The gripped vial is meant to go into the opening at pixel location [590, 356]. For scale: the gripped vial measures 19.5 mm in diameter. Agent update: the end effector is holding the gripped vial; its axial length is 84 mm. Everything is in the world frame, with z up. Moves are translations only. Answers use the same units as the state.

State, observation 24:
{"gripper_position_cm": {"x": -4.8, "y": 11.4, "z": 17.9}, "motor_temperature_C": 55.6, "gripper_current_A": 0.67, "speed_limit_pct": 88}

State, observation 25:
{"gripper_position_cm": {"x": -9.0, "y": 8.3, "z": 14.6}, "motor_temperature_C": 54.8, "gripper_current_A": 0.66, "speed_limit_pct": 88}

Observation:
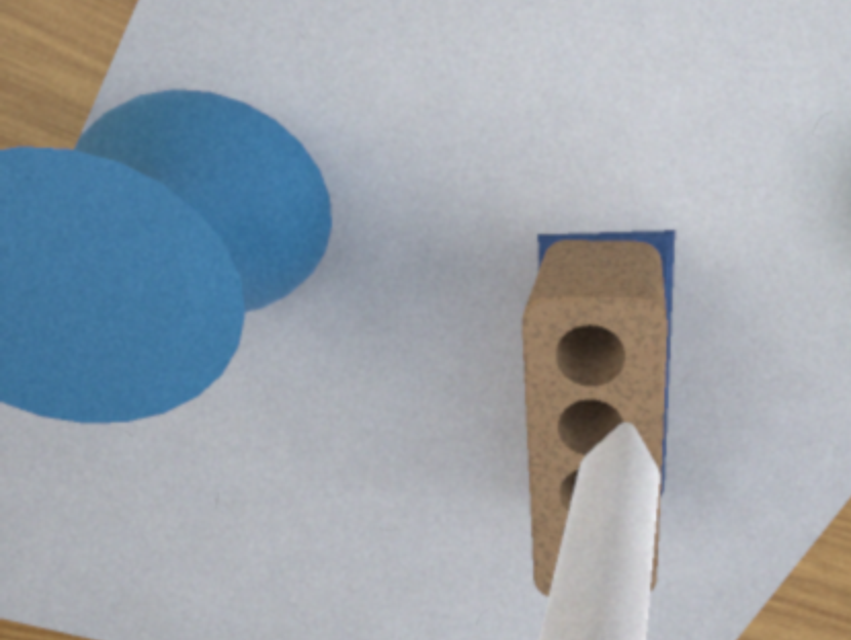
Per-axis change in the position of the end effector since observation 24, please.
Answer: {"x": -4.2, "y": -3.1, "z": -3.3}
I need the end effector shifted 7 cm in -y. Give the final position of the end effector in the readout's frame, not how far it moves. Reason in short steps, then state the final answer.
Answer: Now at {"x": -9.0, "y": 8.3, "z": 14.6}
Move by {"x": 0.0, "y": -7.0, "z": 0.0}
x: -9.0 + 0.0 = -9.0
y: 8.3 - 7.0 = 1.3
z: 14.6 + 0.0 = 14.6
Answer: {"x": -9.0, "y": 1.3, "z": 14.6}
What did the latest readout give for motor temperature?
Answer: 54.8 C
